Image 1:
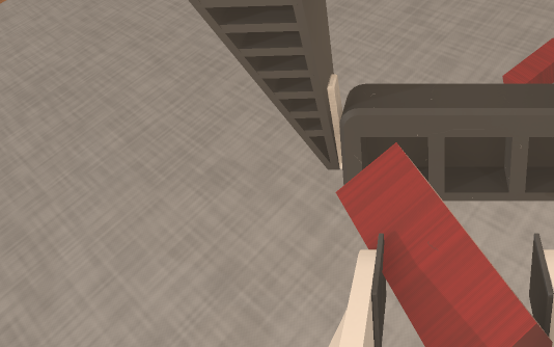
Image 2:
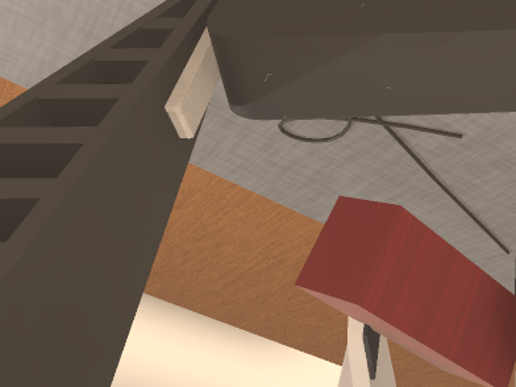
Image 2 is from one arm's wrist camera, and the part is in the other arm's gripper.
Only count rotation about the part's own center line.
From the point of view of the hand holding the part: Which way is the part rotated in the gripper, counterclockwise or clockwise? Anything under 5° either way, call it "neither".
counterclockwise
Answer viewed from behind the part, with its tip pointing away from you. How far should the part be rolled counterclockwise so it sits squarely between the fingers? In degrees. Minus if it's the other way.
-26
